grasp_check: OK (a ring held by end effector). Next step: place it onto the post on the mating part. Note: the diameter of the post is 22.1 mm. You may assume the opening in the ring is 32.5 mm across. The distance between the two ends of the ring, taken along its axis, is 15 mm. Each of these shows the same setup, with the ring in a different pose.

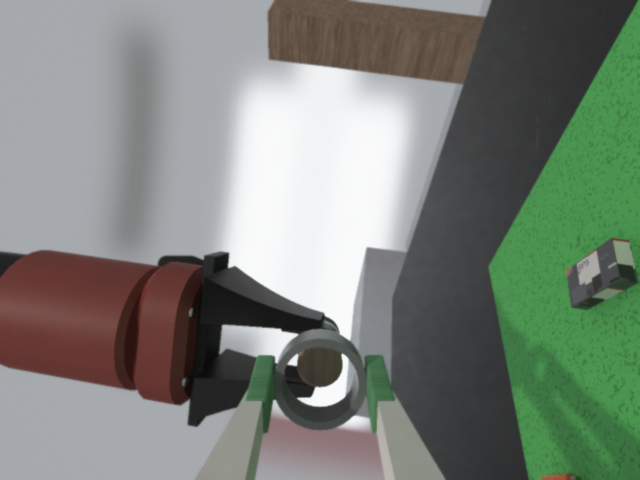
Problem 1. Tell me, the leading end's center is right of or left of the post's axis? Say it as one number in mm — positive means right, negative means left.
0
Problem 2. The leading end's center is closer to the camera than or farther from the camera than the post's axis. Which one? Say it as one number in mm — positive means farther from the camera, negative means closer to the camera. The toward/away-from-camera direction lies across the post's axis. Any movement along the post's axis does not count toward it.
0
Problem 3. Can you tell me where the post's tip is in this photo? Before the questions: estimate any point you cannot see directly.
[320, 366]
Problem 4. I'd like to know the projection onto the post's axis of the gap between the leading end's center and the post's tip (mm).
6

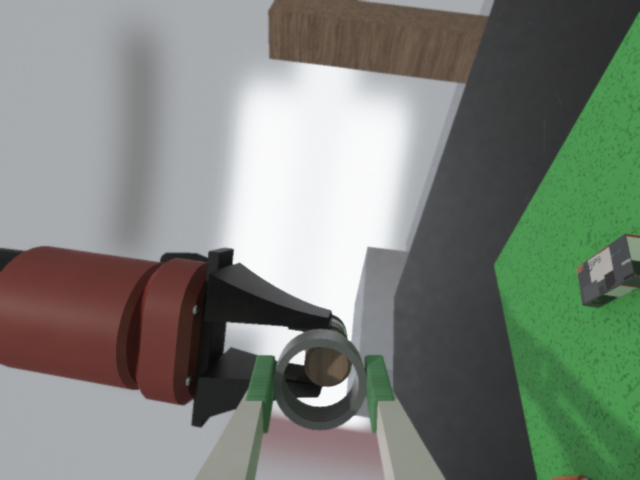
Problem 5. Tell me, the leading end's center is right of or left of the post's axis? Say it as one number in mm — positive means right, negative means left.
-4
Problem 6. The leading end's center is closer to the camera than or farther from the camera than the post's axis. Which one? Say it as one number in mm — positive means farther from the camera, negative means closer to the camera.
3
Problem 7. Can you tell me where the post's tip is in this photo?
[328, 365]
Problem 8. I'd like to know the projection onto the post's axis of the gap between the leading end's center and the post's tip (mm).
1

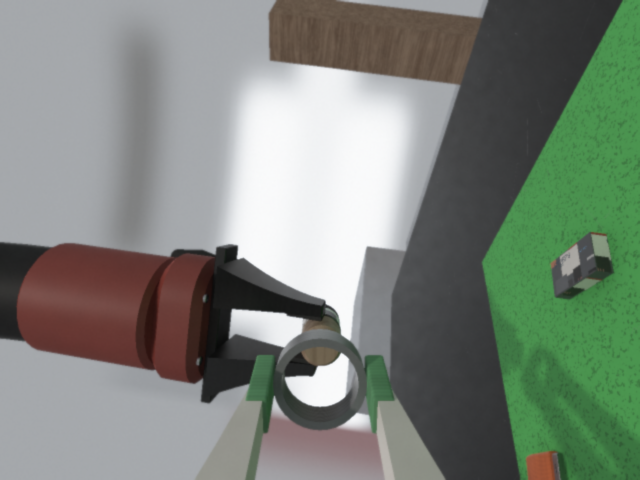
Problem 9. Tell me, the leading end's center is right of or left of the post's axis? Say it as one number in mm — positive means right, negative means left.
-1
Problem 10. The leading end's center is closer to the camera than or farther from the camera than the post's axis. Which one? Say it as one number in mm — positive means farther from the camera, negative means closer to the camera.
2
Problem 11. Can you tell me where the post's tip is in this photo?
[321, 347]
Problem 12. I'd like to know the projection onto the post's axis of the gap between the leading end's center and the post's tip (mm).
28

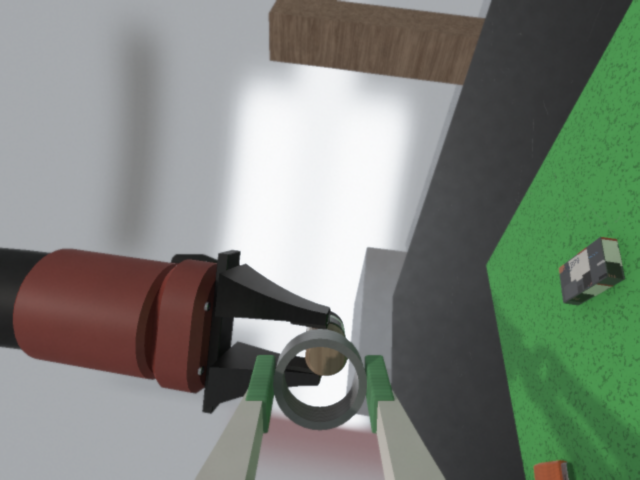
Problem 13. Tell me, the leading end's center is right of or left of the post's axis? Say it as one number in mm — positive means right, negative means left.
-3
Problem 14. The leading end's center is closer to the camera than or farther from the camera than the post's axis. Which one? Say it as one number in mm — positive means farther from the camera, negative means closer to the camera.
0
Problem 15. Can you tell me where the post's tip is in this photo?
[326, 356]
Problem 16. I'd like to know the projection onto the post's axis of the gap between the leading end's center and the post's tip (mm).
21

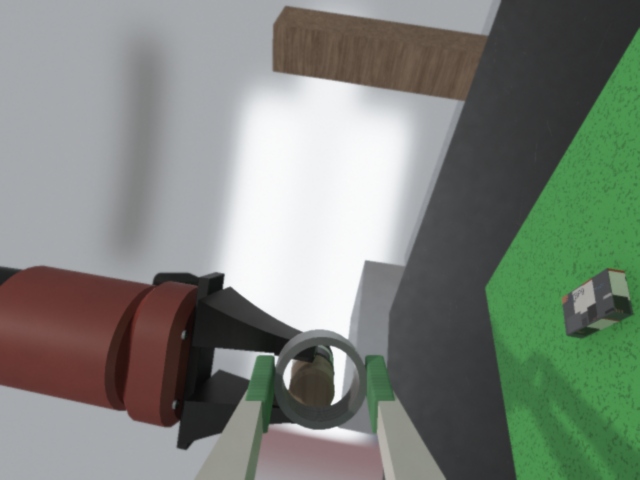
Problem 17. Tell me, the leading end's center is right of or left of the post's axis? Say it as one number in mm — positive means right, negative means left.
3
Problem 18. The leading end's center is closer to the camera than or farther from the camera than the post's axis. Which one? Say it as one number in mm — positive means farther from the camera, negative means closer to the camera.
-12
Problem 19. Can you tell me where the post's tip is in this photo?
[311, 393]
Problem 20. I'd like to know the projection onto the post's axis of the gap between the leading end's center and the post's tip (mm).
4

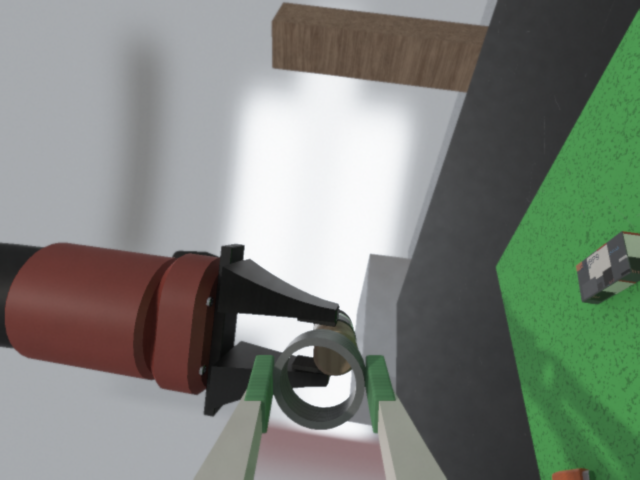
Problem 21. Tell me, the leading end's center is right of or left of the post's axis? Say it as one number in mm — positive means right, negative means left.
-7
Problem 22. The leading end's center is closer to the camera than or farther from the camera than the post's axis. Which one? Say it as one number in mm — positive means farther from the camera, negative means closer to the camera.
5
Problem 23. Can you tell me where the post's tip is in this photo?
[336, 355]
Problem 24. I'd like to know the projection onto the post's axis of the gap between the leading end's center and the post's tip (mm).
9

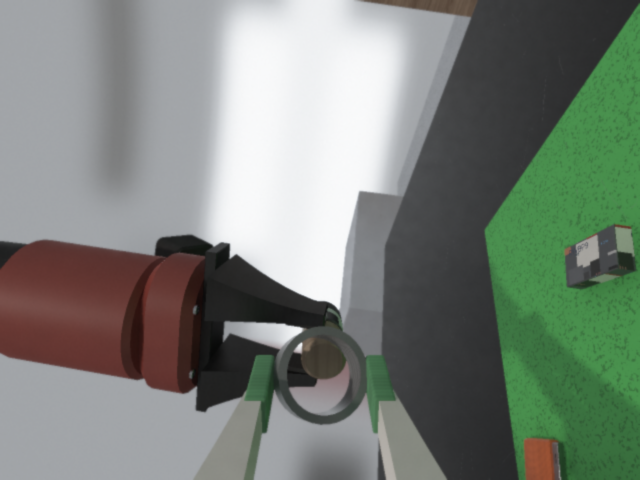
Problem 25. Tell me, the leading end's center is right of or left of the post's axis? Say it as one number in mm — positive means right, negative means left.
-4
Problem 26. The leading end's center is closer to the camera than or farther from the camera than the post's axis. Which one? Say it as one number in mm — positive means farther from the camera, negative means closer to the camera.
0
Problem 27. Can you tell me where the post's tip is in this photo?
[323, 360]
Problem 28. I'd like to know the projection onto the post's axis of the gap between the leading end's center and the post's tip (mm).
13
